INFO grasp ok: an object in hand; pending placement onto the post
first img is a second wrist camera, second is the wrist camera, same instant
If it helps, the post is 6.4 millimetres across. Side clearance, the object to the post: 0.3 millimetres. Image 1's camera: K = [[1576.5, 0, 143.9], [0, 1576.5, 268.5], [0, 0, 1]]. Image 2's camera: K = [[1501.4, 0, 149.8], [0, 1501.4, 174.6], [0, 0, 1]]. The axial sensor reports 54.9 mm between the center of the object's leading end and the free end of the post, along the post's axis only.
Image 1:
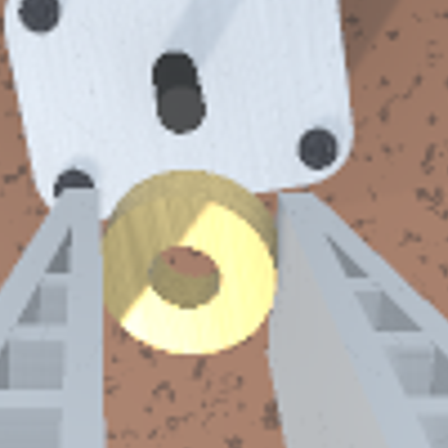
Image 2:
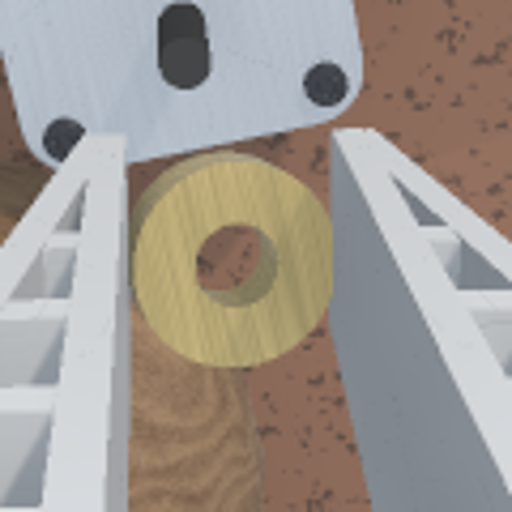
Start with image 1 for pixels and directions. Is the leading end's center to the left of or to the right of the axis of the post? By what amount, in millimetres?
1.3 mm left
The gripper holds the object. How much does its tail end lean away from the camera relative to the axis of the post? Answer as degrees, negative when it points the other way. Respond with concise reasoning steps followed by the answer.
Leading end at (193, 246)
10 mm back along its center line: (178, 300)
If it were straight, that would be at (199, 284)
The difference has a component of 13.6 px further from the camera
At about 10.06 px/mm, that's 13.6 / 10.06 = 1.4 mm
Its tail end leans asin(1.4 / 10) = 8° that way, so its leading end points nearer to the camera
Answer: +8
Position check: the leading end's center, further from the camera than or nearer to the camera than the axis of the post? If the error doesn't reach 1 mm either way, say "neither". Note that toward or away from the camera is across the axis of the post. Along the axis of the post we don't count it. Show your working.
Image 1: leading end at (193, 246), post at (181, 110)
Image 2: leading end at (220, 251), post at (185, 64)
Let g be the gap along the axis, d the offset away from image 1's camera, and s the offset to the right in image 1
s ≈ -1.3 mm
In image 1 it looks 13.2 mm out along the axis: 0.27 g + 0.96 d + 0.01 s = 13.2
In image 2 it looks 16.1 mm out along the axis: 0.26 g - 0.96 d + 0.12 s = 16.1
Solving: g = 55.6 mm, d = -1.9 mm
Answer: nearer
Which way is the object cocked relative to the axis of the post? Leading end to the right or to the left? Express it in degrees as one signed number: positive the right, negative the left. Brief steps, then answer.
Leading end at (193, 246)
10 mm back along its center line: (178, 300)
If it were straight, that would be at (199, 284)
The difference has a component of 23.4 px to the left
At about 10.88 px/mm, that's 23.4 / 10.88 = 2.2 mm
Its tail end leans asin(2.2 / 10) = 13° that way, so its leading end points to the right
Answer: +13
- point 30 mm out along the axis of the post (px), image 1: (194, 182)
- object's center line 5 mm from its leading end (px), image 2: (234, 263)
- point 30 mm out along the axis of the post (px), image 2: (192, 142)
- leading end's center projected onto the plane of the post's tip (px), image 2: (199, 77)
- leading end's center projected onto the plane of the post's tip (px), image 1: (169, 97)
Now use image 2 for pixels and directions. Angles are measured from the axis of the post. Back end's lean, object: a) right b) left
a
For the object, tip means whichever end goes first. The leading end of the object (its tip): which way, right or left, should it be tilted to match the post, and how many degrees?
Right, 11°
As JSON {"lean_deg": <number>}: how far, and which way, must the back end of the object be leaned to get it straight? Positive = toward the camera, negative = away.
{"lean_deg": -9}
